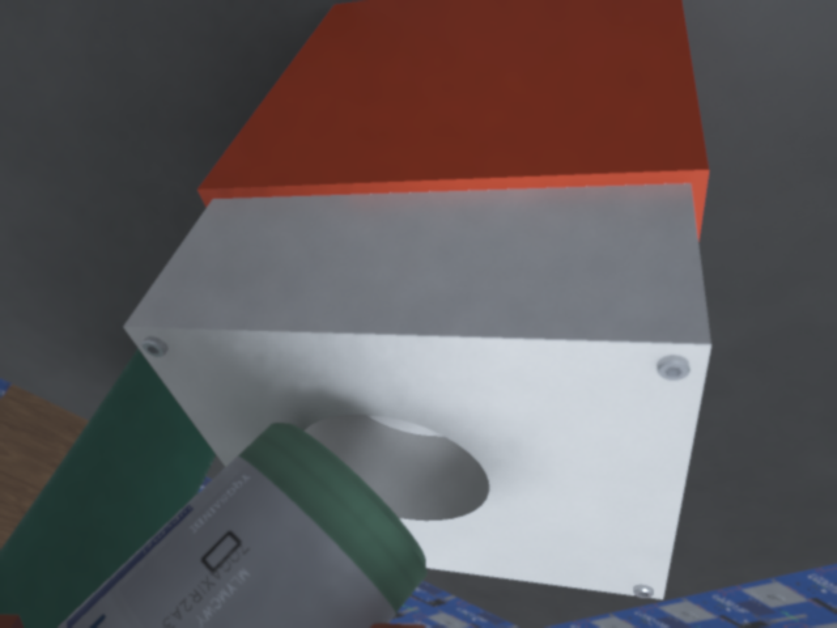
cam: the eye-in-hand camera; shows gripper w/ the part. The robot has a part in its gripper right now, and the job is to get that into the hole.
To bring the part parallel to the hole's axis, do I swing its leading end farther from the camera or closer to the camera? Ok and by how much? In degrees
Farther, 15 degrees
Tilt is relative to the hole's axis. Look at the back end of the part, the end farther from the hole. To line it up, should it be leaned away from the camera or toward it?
Toward it
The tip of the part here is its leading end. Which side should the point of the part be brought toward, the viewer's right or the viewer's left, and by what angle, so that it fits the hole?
The viewer's left, 27°
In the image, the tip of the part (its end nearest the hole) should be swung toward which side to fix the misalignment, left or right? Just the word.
left
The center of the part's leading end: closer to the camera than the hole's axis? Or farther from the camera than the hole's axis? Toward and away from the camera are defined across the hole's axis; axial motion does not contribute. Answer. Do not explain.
Closer
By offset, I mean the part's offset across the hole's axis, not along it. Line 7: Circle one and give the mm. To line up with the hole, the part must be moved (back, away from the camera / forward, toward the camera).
Back, away from the camera, 9.1 mm
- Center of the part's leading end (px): (352, 493)
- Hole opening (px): (391, 472)
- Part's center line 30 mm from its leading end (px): (252, 601)
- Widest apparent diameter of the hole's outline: 197 px
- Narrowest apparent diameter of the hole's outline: 96 px
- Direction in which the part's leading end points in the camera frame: [0.65, -0.64, 0.40]
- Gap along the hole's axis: 12.5 mm
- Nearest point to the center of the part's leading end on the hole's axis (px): (379, 519)
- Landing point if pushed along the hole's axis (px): (366, 446)
